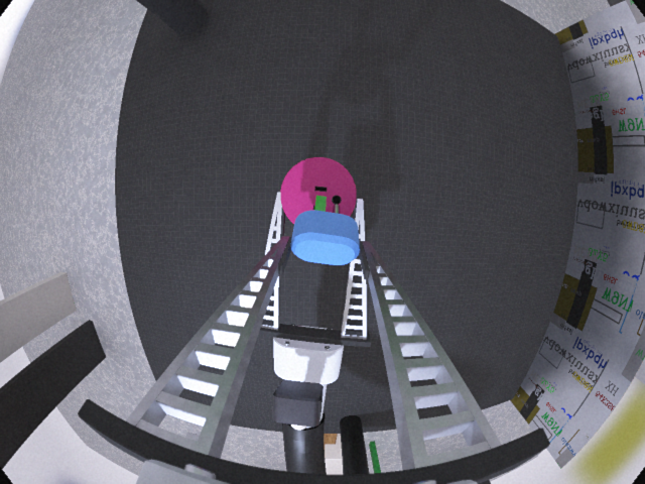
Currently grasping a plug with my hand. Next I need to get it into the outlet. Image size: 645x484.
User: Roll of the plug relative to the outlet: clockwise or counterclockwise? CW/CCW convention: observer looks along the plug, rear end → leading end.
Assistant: clockwise

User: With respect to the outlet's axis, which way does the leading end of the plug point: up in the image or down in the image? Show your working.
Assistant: Leading end at (327, 205)
30 mm back along its center line: (325, 239)
If it were straight, that would be at (325, 207)
The difference has a component of 33.3 px down in the image
At about 1.83 px/mm, that's 33.3 / 1.83 = 18.2 mm
Its rear end leans asin(18.2 / 30) = 37° that way, so its leading end points up in the image
So: up

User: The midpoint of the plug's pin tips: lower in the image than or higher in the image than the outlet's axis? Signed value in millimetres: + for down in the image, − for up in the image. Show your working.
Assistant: Leading end at (327, 205), outlet at (327, 199)
Gap along the axis ≈ 4.8 mm
Pushed straight in, it lands at (327, 205)
Its miss has a component of 5.9 px down in the image
Scale that way ≈ 1.5 px/mm
Offset = 5.9 / 1.5 = 3.9 mm
So: 3.9

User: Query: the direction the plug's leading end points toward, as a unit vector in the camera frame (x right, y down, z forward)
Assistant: [0.05, -0.75, 0.66]
